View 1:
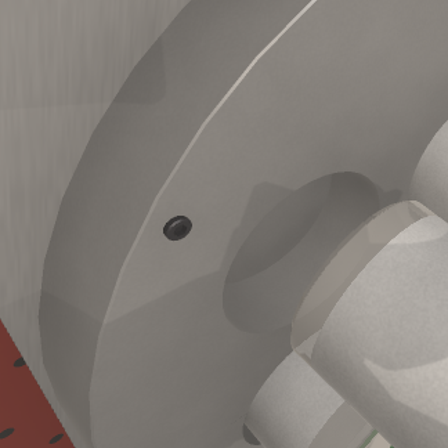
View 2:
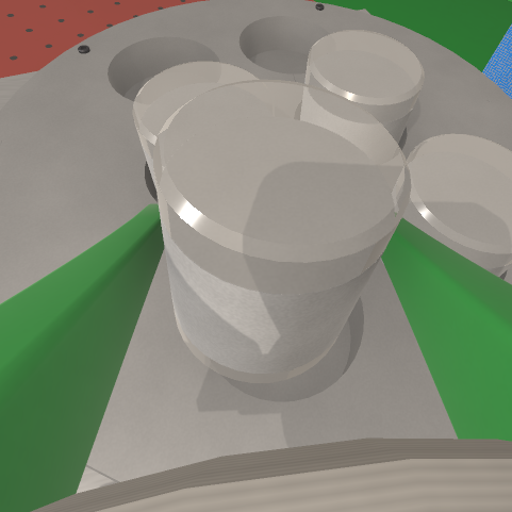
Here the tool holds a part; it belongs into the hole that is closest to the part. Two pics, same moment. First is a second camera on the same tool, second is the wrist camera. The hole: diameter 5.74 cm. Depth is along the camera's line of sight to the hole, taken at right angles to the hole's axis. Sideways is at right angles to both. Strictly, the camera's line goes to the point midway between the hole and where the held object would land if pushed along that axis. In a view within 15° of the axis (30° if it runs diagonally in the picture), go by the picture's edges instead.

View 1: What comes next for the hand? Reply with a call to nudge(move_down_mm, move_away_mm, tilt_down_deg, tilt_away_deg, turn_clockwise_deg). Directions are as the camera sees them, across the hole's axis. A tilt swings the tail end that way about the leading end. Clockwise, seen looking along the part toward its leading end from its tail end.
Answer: nudge(4.9, 6.8, 0, -8, 0)
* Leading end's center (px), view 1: (358, 272)
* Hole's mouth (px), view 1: (310, 253)
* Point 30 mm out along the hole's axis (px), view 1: (379, 314)
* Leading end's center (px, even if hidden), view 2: (261, 297)
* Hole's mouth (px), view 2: (283, 310)
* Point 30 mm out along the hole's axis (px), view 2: (289, 274)
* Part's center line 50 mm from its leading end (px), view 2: (282, 186)
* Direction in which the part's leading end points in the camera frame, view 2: [-0.17, 0.68, 0.71]
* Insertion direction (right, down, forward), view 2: [-0.11, 0.60, 0.79]
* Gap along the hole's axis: 20 mm
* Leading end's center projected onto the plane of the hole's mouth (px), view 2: (260, 318)
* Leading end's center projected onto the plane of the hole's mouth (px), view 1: (312, 232)
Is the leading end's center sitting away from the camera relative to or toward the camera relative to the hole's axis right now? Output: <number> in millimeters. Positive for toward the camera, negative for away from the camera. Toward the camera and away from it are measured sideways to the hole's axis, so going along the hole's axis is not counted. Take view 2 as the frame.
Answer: 4
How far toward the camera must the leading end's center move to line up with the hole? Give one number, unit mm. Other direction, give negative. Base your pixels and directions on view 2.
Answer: -4
